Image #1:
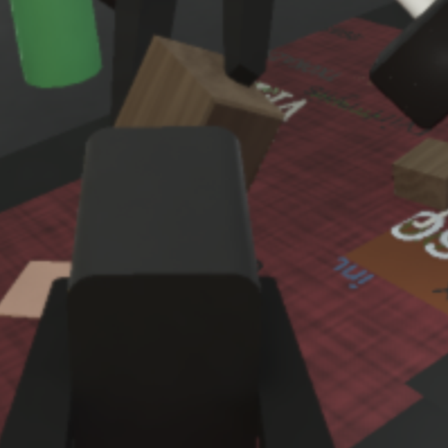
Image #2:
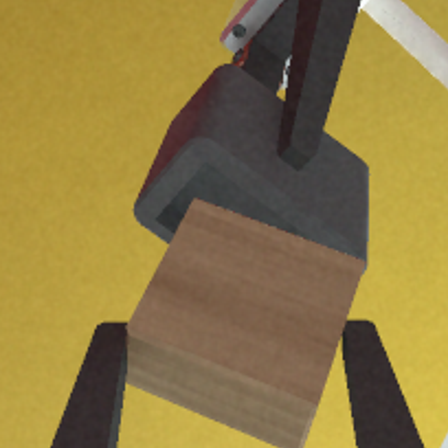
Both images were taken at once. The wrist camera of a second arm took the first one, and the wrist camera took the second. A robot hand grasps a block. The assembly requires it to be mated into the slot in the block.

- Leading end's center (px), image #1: (216, 181)
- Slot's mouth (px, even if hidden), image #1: (161, 240)
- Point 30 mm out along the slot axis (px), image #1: (161, 153)
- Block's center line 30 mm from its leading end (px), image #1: (160, 113)
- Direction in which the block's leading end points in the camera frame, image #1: [0.38, 0.35, -0.86]
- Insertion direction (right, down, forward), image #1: [0.00, 0.38, -0.93]
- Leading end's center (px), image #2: (273, 254)
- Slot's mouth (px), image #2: (244, 238)
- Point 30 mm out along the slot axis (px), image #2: (223, 327)
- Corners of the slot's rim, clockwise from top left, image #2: (205, 161), (335, 256), (281, 310), (154, 219)
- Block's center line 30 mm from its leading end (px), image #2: (217, 386)
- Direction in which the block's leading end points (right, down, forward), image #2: [0.36, -0.61, 0.70]
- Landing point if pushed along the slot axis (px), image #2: (281, 208)
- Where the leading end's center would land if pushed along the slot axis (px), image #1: (221, 233)
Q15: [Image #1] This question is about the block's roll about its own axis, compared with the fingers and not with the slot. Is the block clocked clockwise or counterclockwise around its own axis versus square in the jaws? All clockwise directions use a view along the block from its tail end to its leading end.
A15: Clockwise
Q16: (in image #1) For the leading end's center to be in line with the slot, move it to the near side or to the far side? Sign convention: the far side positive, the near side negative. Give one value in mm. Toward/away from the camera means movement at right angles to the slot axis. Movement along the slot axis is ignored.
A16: +1
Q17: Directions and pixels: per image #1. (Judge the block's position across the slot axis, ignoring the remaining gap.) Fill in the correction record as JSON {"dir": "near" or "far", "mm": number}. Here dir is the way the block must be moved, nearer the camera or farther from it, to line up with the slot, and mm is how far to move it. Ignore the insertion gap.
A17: {"dir": "far", "mm": 1}
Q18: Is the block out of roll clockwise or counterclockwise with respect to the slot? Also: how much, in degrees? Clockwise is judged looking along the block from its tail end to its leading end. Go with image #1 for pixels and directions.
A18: Counterclockwise, 26°
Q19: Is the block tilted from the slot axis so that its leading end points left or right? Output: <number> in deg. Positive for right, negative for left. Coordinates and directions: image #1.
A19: +22
